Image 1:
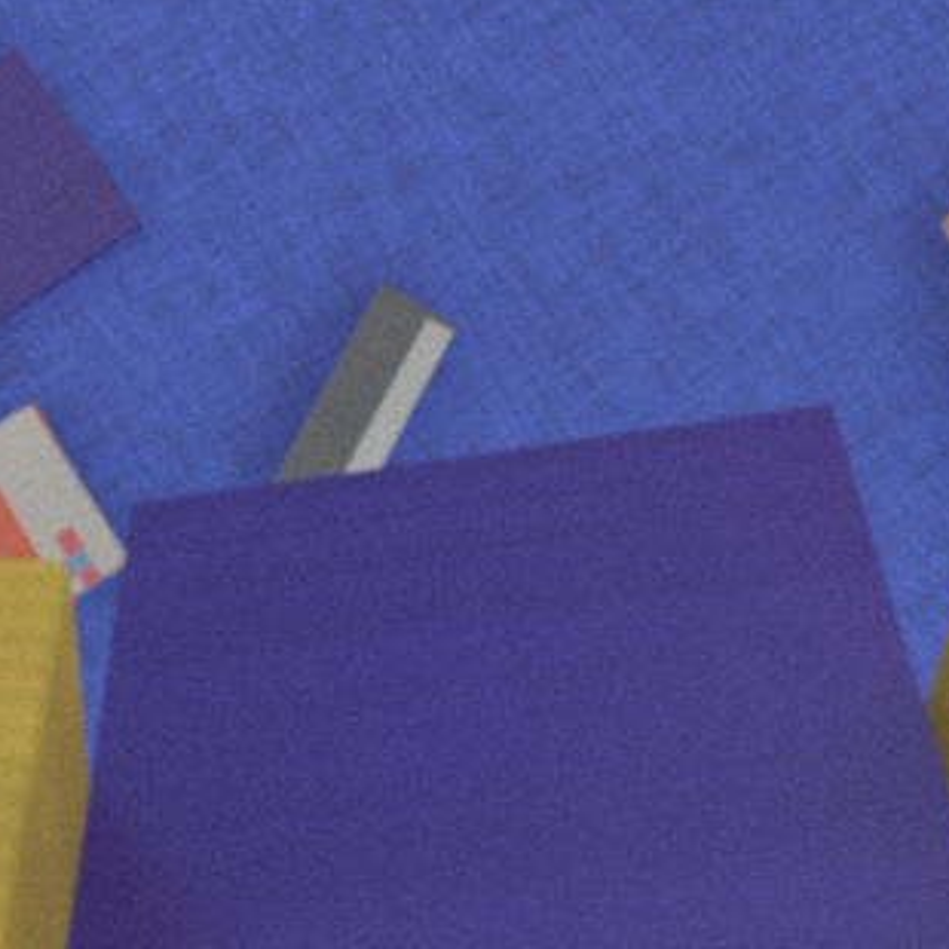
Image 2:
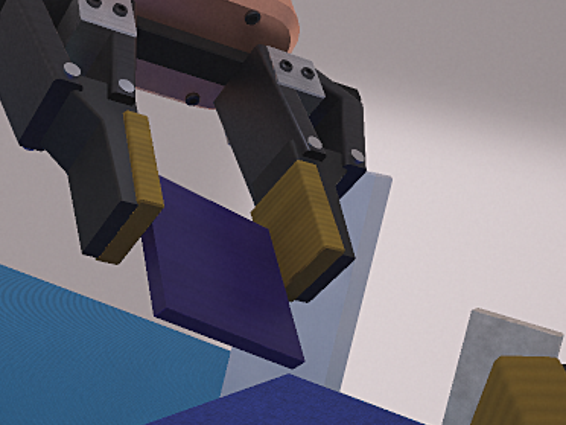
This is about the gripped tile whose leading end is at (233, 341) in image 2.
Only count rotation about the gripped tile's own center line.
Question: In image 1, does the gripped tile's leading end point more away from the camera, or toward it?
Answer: away
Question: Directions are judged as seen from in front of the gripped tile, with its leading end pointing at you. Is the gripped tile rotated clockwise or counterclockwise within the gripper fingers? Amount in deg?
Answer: 13° clockwise
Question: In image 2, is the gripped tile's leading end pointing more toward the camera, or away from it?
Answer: toward
